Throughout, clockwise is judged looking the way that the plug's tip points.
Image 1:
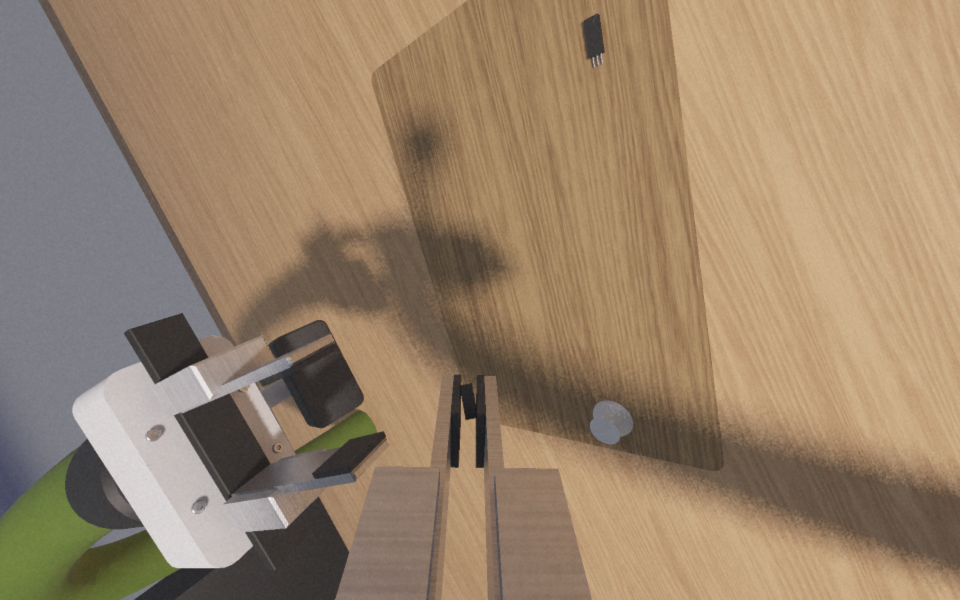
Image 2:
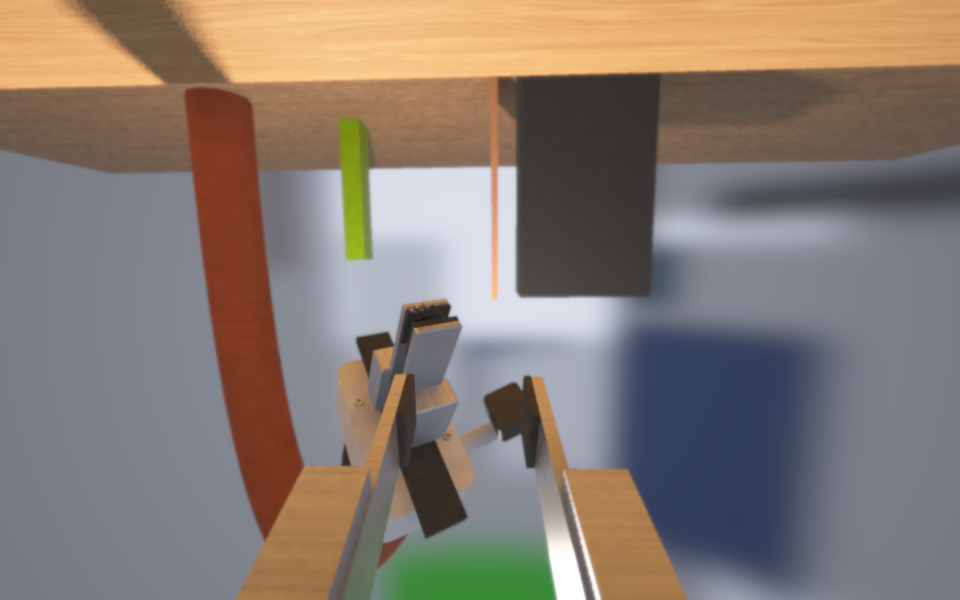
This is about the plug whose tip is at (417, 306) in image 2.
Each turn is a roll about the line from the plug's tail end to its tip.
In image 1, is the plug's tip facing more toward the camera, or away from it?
away
